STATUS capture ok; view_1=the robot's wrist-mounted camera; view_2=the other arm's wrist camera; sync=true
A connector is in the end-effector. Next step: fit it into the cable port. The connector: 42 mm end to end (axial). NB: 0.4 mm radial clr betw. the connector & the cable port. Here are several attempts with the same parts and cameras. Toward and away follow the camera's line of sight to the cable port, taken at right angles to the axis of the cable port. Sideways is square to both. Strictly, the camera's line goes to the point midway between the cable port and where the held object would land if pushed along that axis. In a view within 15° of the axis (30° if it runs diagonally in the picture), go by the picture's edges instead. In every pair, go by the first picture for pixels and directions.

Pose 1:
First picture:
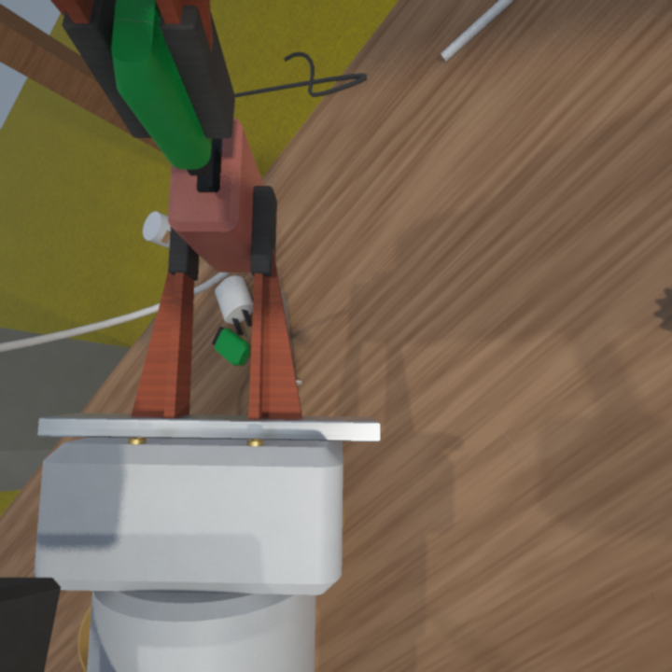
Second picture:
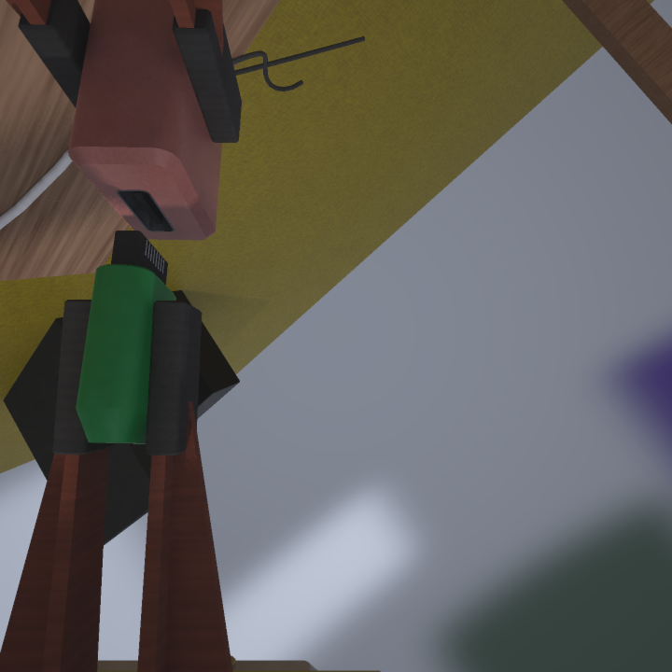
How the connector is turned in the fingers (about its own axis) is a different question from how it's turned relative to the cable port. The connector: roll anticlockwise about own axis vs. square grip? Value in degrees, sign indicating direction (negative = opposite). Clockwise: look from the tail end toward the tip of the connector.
0
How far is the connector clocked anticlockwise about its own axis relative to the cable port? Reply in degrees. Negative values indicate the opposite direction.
0
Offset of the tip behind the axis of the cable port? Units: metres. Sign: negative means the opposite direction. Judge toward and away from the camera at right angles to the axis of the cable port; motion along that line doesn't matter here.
0.000
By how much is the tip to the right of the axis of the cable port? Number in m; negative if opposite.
0.000
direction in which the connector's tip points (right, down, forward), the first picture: [0.01, 0.14, 0.99]

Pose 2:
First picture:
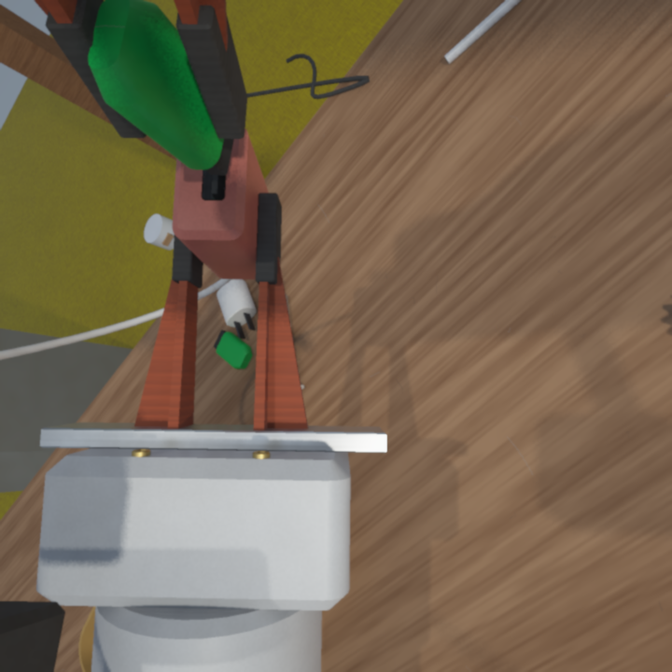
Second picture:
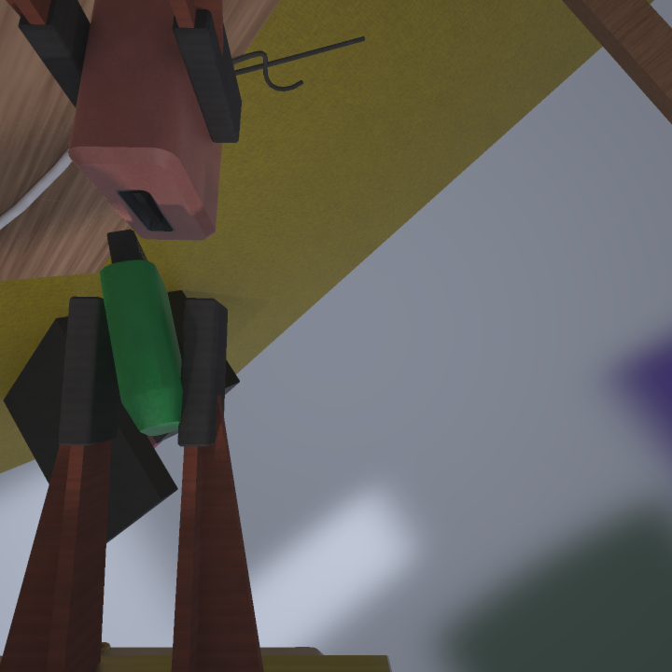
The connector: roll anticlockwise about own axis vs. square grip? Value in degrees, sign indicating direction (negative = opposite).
-9
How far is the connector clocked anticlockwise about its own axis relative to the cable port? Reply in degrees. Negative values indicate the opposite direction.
-9
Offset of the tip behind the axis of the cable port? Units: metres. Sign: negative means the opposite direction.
0.001
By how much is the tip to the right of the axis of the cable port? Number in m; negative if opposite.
0.006
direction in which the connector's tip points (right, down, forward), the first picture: [0.29, 0.13, 0.95]

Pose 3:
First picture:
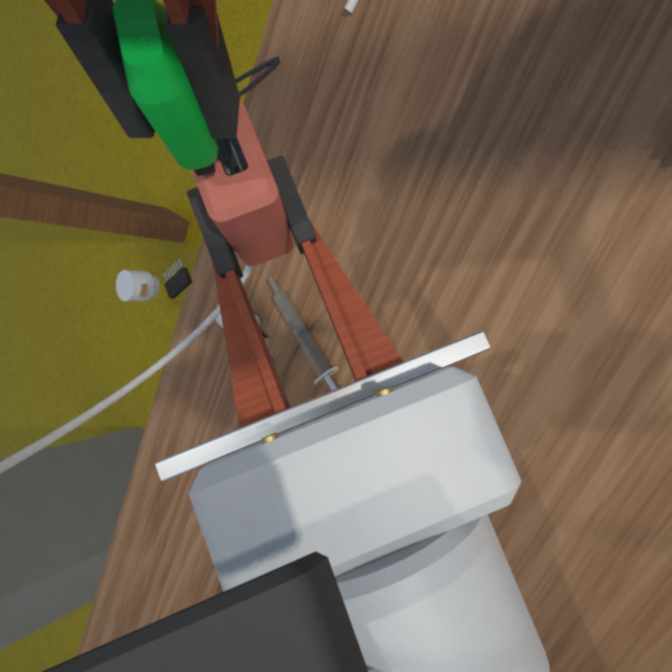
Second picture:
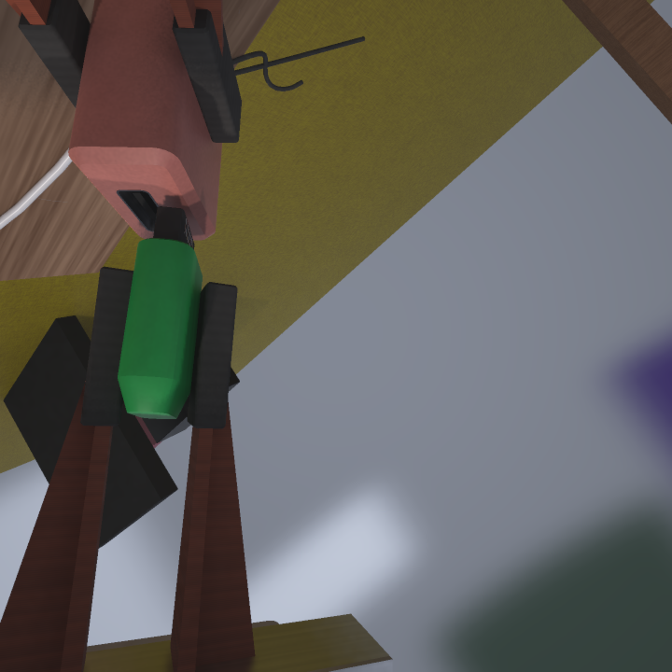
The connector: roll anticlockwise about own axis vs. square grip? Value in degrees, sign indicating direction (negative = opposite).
15
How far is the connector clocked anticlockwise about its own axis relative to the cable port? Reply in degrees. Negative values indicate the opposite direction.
-8
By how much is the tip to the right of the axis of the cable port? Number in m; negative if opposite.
-0.007
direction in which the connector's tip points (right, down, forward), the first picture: [-0.01, 0.12, 0.99]

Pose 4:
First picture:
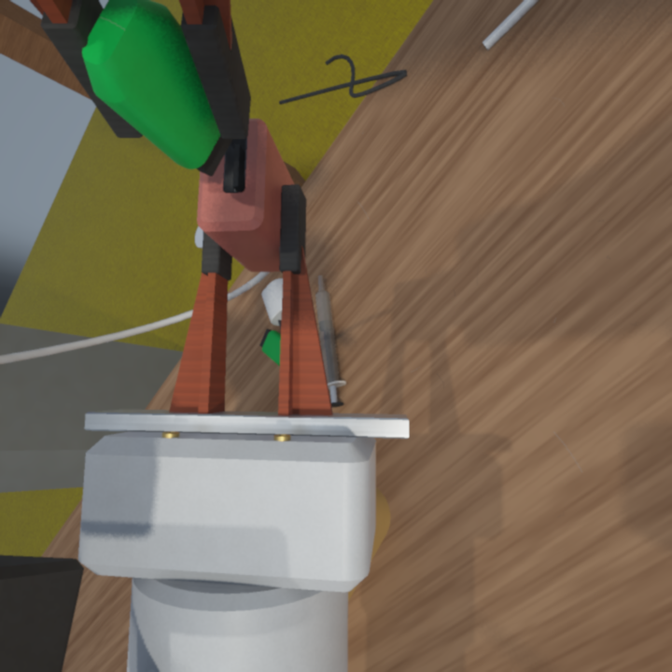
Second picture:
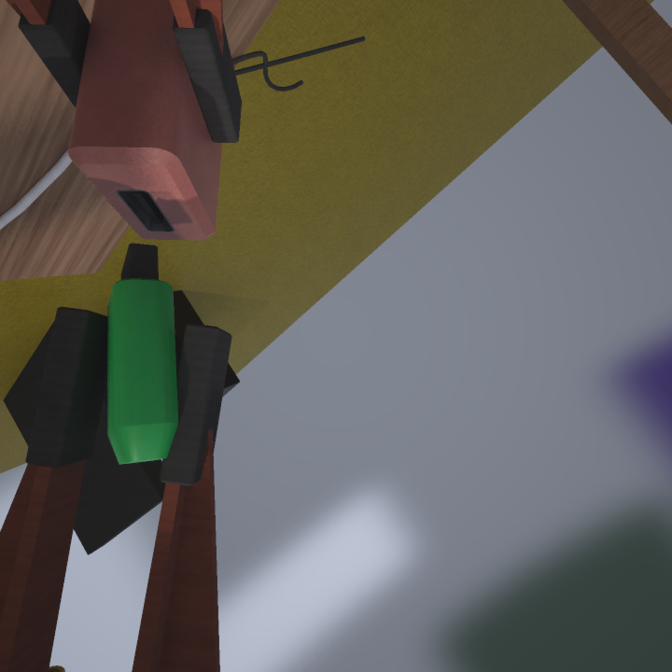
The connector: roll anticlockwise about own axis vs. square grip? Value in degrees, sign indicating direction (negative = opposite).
-28
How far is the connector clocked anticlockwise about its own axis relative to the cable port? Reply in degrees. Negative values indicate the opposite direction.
-28
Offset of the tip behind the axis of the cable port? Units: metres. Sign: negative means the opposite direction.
-0.001
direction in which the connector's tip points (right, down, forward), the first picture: [0.26, 0.15, 0.96]
